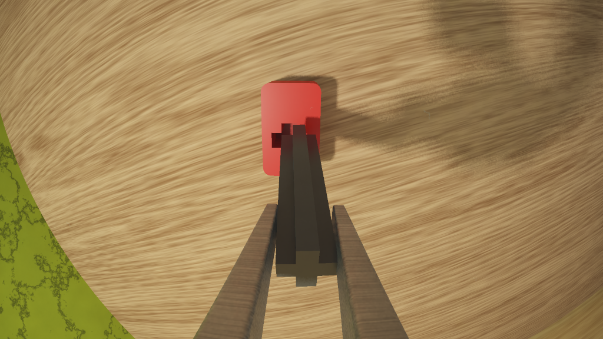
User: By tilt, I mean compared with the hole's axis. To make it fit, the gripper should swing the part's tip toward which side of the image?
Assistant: Right
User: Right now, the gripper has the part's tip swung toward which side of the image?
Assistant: Left
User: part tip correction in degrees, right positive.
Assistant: 5.5
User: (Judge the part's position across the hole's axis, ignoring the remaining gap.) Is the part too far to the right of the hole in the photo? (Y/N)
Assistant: Y
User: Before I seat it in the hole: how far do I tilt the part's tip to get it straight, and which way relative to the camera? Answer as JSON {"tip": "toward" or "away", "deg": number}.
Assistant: {"tip": "away", "deg": 10.6}
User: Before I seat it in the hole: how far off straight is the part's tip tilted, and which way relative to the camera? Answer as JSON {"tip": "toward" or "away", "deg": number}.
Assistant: {"tip": "toward", "deg": 10.6}
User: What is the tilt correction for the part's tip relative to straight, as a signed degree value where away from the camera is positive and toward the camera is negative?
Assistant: +10.6°
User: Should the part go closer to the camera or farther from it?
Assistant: Farther
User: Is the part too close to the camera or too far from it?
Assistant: Too close
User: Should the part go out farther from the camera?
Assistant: Yes
